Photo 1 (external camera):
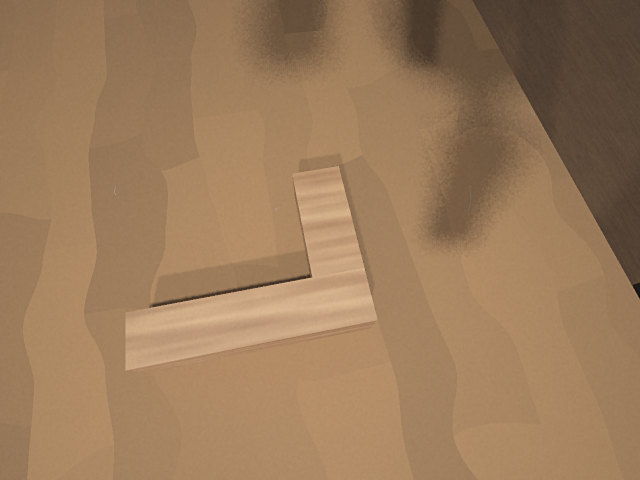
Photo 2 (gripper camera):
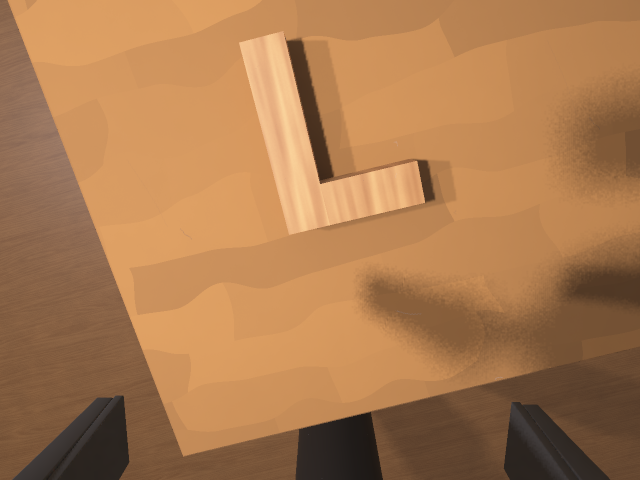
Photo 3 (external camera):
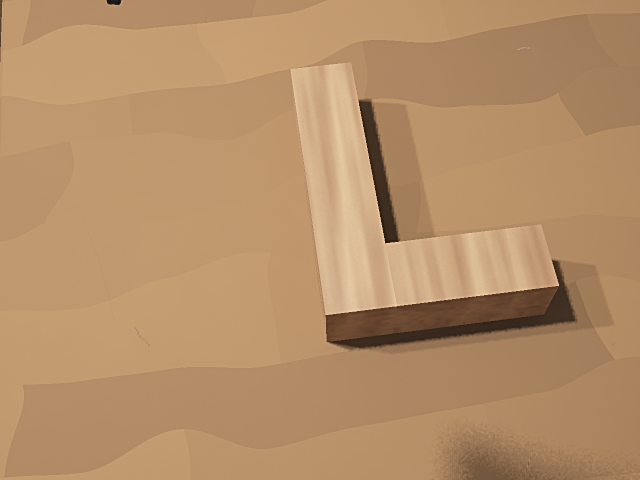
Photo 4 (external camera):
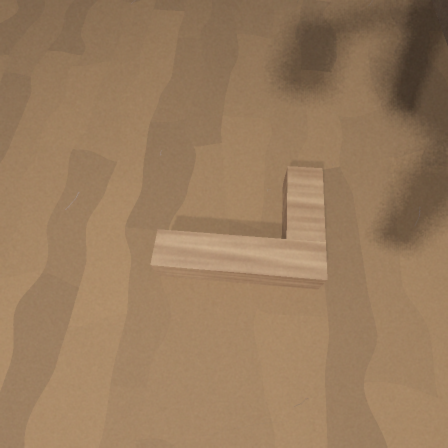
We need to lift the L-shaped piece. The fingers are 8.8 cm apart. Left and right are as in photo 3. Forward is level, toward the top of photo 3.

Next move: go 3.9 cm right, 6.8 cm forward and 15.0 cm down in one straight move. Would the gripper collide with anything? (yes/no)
no
